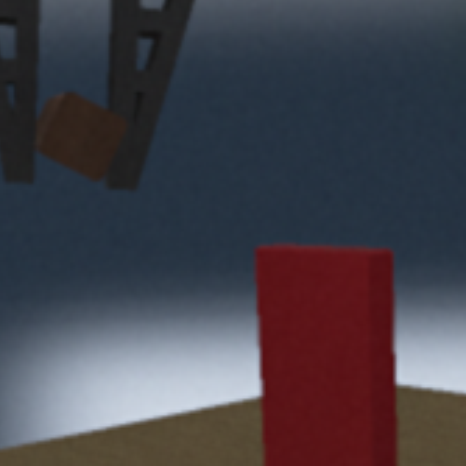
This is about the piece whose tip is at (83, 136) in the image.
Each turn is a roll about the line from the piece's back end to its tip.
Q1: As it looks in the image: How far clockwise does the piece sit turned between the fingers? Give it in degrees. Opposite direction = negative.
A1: 23.2
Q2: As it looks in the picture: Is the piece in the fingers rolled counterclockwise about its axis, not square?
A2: no
